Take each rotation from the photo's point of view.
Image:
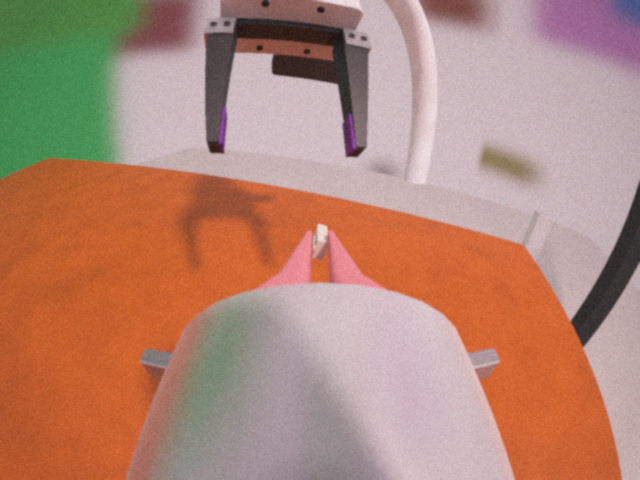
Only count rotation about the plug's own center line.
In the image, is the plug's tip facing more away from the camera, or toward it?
Away

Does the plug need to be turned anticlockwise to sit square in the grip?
Yes
